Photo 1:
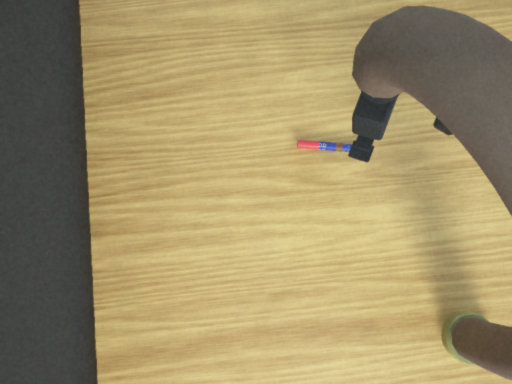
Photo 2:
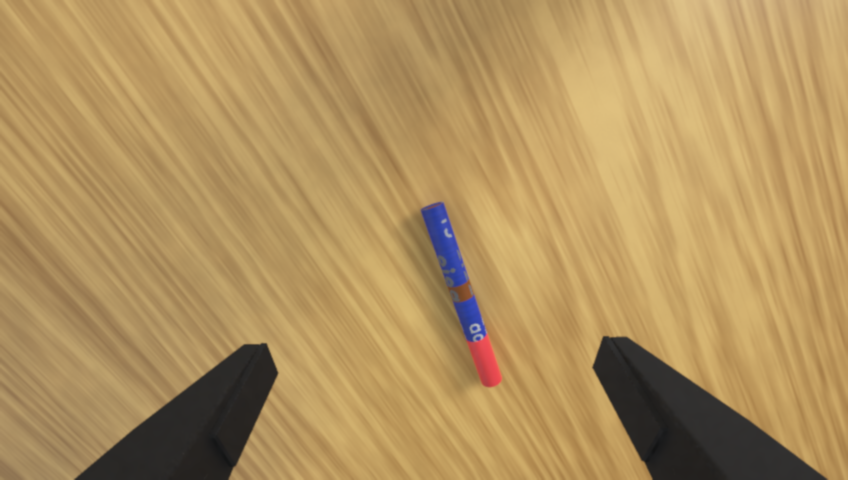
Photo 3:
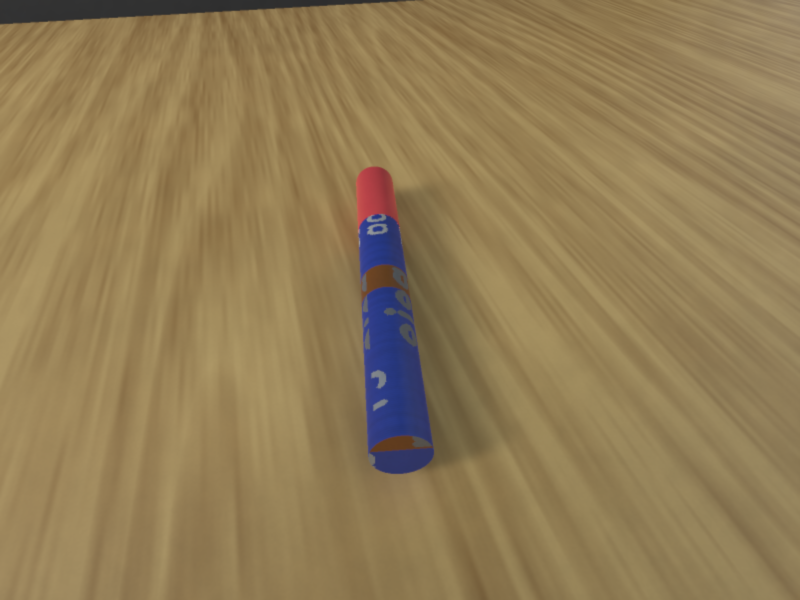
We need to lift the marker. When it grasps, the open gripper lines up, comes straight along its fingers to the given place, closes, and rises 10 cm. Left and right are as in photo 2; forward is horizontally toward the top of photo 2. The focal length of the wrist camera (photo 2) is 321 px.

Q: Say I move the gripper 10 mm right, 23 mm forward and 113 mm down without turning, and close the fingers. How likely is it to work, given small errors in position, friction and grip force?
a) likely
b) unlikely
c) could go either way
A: c

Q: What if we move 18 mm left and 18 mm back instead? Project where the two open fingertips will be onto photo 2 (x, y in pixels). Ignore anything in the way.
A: (228, 401) and (536, 396)

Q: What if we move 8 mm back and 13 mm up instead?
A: (257, 405) and (613, 400)

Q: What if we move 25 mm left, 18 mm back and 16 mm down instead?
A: (235, 371) and (505, 366)

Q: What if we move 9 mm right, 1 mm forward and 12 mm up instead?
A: (284, 378) and (649, 372)
